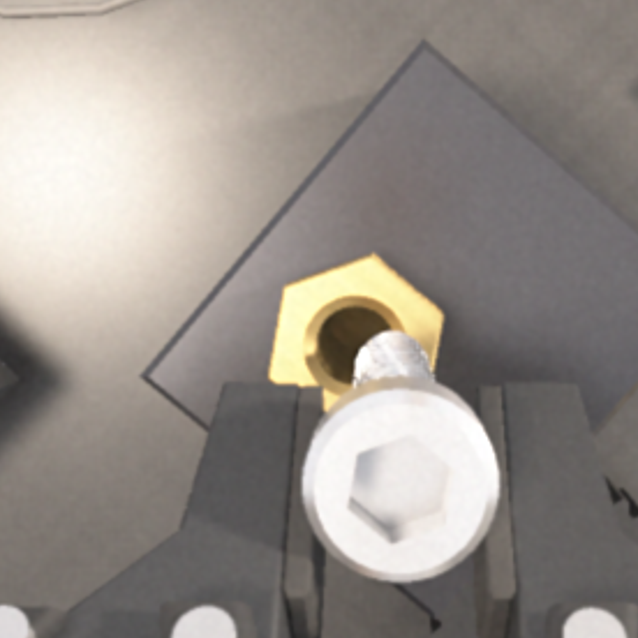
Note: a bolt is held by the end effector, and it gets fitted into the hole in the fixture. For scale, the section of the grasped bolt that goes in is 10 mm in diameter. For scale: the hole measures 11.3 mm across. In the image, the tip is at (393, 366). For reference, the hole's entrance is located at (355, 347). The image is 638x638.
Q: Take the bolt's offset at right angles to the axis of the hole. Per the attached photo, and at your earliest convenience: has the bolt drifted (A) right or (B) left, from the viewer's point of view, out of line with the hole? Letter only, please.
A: A
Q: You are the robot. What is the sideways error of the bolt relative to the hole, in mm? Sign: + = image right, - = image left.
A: +5.3 mm
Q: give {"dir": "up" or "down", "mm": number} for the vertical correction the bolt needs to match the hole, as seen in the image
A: {"dir": "up", "mm": 2.4}
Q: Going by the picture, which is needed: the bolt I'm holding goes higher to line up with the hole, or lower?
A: higher
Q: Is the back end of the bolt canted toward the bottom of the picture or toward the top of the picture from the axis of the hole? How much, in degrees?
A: 0°
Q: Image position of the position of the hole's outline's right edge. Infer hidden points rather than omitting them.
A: (395, 347)
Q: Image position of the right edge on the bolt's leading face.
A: (427, 366)
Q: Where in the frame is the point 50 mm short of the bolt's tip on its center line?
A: (398, 445)
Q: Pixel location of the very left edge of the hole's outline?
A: (314, 347)
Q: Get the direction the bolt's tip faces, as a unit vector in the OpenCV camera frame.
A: [-0.01, -0.10, 1.00]
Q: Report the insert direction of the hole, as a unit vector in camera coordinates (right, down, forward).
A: [-0.01, -0.10, 1.00]
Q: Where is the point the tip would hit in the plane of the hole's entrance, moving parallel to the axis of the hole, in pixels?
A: (393, 364)
